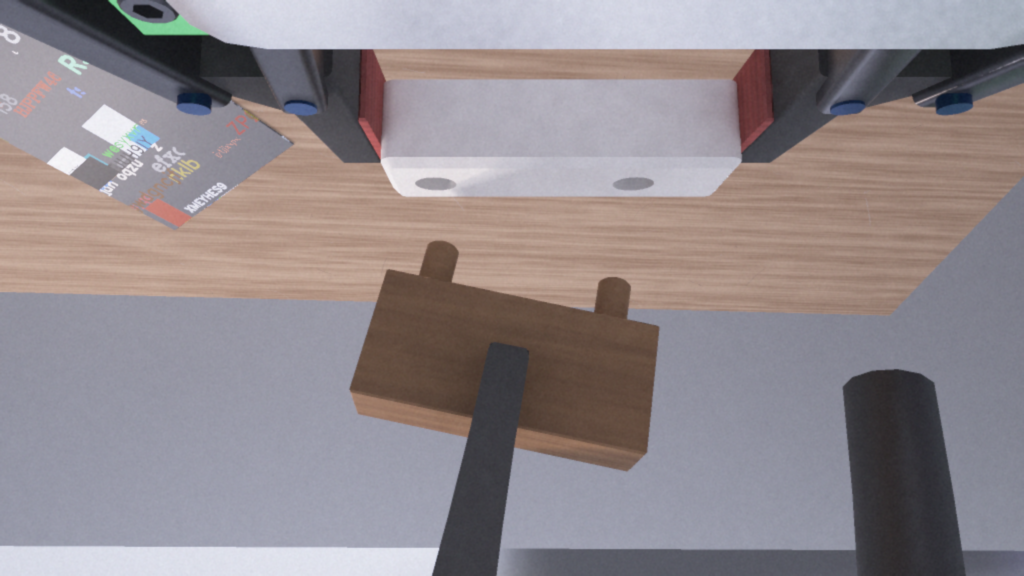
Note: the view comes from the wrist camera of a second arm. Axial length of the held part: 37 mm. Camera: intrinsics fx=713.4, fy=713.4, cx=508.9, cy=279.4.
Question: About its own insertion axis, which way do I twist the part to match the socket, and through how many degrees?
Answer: Counterclockwise, through 3 degrees.

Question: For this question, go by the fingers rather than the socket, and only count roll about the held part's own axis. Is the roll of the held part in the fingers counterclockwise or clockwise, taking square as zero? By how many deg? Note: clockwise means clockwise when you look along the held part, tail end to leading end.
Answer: 0 degrees

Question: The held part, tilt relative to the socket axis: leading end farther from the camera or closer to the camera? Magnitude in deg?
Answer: 18 degrees farther

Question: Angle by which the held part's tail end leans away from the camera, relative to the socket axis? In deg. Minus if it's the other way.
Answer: -18

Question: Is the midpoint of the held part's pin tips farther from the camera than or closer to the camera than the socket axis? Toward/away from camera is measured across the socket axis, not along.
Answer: Farther

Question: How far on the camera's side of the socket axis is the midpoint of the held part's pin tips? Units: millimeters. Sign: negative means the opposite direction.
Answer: -19.6

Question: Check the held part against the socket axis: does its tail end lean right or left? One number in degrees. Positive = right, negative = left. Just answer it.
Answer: -10

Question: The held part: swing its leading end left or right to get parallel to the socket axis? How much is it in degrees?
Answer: 10 degrees left

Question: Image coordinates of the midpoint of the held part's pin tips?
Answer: [529, 265]

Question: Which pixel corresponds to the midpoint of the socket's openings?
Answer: [534, 184]

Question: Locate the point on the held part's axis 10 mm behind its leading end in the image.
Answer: [520, 307]

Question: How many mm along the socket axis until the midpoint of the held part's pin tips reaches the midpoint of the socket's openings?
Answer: 11.4 mm

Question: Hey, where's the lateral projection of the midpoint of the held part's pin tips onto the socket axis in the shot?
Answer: [534, 243]

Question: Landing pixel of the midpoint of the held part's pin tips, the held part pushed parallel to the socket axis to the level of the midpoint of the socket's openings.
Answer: [528, 213]

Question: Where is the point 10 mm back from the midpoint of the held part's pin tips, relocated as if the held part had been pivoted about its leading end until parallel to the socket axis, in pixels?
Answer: [529, 312]
